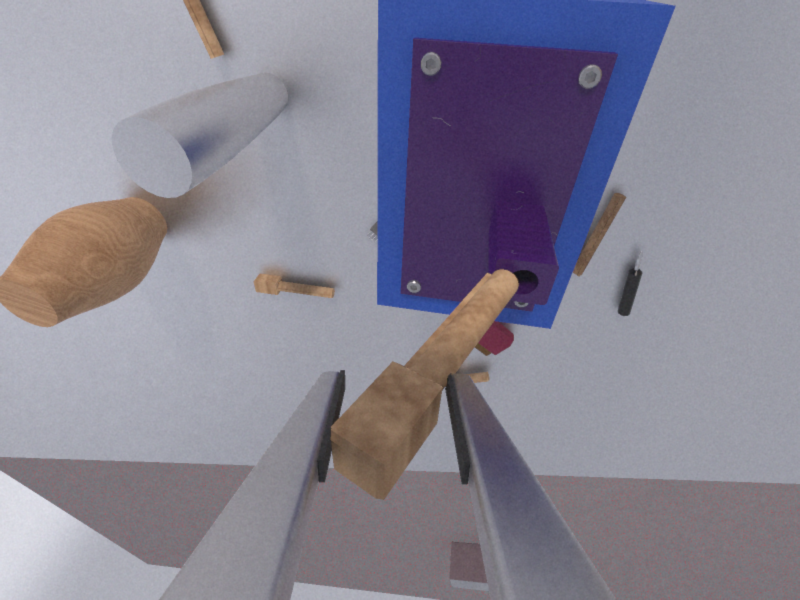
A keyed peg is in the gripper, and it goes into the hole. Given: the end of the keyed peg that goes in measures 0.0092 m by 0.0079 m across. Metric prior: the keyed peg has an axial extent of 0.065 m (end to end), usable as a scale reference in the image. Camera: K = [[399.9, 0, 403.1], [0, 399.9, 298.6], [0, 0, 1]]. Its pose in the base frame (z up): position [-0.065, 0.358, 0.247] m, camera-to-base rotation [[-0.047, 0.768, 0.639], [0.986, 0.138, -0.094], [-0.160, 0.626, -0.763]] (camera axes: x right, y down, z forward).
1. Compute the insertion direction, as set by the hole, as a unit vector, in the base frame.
[0.00, 0.00, -1.00]

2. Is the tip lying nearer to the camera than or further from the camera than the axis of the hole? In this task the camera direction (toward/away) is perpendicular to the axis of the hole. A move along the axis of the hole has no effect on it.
Nearer

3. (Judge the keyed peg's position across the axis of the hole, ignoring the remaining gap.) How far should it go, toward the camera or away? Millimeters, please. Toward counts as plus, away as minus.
-2.3 mm

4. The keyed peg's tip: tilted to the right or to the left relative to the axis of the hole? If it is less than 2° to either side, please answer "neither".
Right

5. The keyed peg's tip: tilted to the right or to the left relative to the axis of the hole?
Right

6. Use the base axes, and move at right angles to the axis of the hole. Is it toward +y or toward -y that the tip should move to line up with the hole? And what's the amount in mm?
5.2 mm +y

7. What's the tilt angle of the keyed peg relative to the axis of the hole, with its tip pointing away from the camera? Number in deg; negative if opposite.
8

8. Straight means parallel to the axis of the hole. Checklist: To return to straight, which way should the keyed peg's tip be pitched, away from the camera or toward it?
The tip should be pitched 8° toward the camera.
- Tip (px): (504, 282)
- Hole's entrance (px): (522, 282)
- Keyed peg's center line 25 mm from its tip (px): (463, 333)
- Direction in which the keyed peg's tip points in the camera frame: [0.55, -0.50, 0.67]
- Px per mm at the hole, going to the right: 3.8
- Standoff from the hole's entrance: 2.3 mm
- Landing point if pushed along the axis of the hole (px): (504, 277)
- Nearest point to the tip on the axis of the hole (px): (523, 287)
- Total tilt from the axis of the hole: 24°
